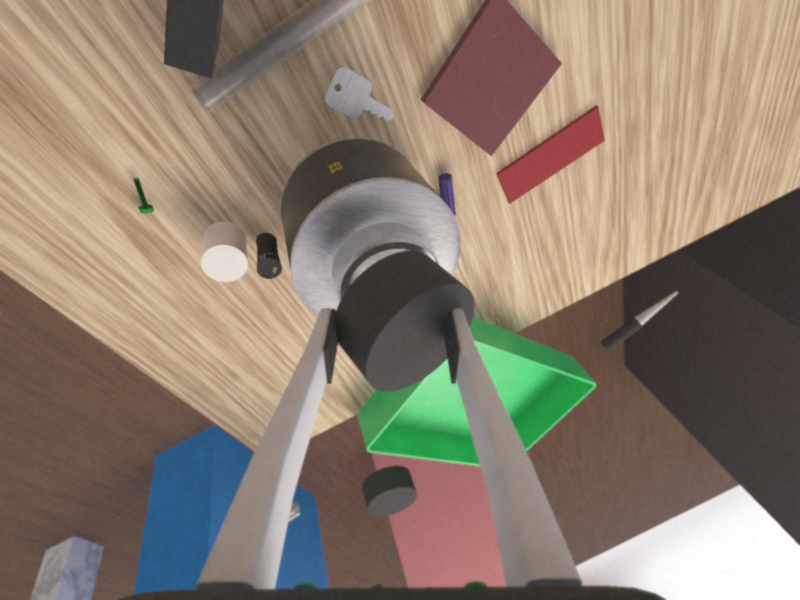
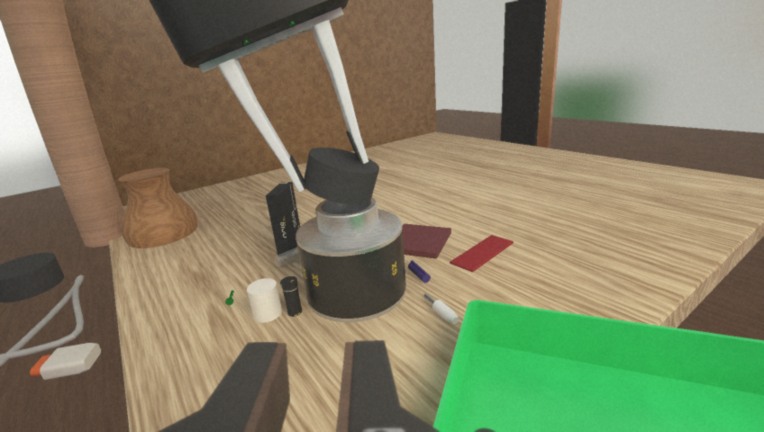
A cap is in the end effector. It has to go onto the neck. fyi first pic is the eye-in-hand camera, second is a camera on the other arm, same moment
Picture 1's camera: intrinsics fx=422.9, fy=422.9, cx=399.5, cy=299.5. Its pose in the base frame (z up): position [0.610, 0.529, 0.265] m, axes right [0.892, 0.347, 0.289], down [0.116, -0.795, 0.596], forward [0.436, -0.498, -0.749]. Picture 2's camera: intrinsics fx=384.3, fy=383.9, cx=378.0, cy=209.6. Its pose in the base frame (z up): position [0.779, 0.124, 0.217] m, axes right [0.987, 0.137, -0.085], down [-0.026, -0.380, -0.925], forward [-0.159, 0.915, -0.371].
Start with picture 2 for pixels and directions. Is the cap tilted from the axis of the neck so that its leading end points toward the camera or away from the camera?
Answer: away

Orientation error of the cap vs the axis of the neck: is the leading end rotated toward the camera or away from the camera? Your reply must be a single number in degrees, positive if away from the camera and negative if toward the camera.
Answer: 3

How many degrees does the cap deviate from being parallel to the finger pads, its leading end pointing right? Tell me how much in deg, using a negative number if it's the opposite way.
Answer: -35

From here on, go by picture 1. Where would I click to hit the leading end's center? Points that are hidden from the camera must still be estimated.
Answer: (388, 304)

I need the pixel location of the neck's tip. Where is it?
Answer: (391, 286)

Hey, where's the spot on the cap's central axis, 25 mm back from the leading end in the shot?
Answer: (420, 337)

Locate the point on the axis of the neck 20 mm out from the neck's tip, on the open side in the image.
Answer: (402, 311)

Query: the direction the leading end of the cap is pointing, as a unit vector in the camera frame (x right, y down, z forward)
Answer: [-0.58, -0.57, 0.58]

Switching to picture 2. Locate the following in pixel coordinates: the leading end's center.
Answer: (337, 189)

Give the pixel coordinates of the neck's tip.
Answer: (346, 204)

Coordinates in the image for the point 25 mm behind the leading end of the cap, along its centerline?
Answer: (344, 161)

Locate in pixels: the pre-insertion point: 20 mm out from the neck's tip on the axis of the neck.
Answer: (343, 182)

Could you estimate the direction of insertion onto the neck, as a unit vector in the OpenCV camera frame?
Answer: [0.08, 0.92, 0.37]

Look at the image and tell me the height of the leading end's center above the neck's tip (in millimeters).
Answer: 14.4 mm

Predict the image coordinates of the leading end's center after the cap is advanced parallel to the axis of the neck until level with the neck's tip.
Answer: (339, 205)

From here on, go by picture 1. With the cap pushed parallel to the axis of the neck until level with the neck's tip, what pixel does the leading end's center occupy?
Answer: (380, 287)

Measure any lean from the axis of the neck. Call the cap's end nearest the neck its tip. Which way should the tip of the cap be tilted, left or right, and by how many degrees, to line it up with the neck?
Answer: Right, 16 degrees
